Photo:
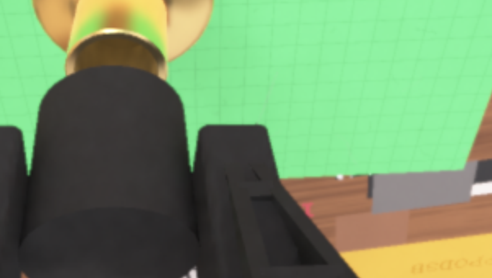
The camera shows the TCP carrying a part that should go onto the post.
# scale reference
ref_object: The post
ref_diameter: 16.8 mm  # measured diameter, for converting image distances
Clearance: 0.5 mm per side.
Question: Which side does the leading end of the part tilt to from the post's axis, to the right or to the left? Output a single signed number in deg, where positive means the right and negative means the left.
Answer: -4
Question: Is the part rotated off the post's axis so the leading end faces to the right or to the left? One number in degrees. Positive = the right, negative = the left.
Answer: -4
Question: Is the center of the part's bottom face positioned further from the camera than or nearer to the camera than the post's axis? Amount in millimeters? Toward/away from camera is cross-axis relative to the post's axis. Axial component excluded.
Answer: 0 mm
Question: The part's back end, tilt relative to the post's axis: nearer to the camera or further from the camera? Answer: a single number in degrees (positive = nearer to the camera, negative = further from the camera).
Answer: -5
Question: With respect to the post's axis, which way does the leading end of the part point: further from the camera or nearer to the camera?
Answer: Nearer
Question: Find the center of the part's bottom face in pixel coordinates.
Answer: [112, 116]
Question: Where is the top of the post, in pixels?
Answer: [116, 72]
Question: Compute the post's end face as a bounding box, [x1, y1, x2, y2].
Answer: [64, 30, 167, 110]
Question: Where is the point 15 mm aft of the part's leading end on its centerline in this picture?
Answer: [111, 203]
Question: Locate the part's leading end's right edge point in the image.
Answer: [183, 119]
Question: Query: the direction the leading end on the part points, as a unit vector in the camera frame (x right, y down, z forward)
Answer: [-0.09, -0.66, 0.74]
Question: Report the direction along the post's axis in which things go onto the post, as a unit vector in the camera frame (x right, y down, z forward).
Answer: [-0.04, -0.59, 0.80]
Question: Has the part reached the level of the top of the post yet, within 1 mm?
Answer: No
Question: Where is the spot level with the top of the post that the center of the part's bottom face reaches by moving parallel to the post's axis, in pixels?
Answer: [116, 72]
